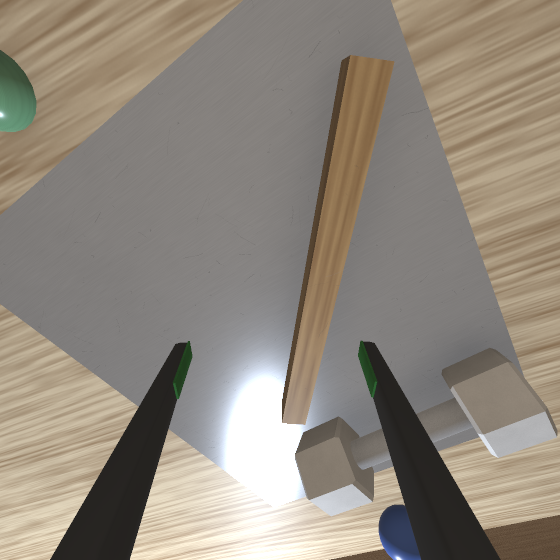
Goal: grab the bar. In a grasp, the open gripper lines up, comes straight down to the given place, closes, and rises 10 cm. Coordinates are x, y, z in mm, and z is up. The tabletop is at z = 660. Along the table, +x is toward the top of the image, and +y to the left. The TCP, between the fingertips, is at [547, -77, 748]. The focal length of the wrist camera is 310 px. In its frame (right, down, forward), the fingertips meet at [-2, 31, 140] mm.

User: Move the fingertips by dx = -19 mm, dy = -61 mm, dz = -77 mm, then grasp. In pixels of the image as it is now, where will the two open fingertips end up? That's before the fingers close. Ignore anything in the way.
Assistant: [308, 292] and [416, 292]

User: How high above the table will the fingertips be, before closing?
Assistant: 12 mm

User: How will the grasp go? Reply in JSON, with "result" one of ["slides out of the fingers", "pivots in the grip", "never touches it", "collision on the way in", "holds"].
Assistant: {"result": "collision on the way in"}
